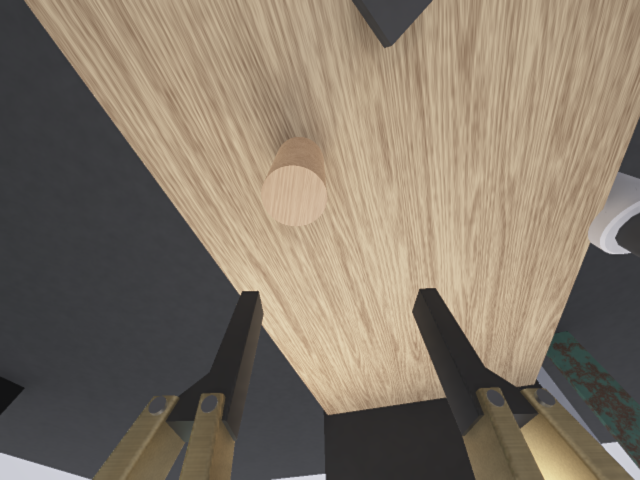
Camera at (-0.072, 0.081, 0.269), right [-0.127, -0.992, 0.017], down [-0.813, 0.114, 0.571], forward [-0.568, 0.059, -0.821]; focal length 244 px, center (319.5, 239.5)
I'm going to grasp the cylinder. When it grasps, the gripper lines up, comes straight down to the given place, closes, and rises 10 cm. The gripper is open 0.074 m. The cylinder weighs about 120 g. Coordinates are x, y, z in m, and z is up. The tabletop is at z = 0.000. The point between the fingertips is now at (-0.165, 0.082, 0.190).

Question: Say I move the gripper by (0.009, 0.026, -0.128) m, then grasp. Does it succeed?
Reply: Yes
